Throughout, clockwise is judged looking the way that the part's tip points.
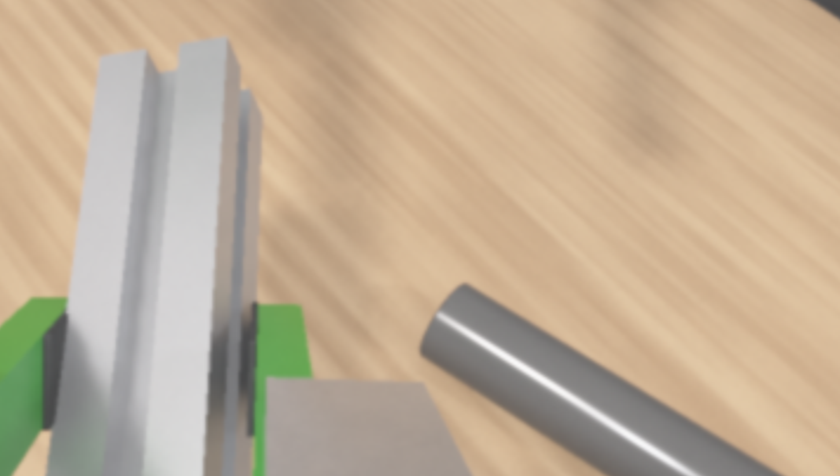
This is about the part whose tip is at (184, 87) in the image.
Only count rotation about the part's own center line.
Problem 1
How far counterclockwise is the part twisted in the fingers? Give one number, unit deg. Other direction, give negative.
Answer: 16.2

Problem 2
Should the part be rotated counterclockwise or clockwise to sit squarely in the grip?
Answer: Clockwise
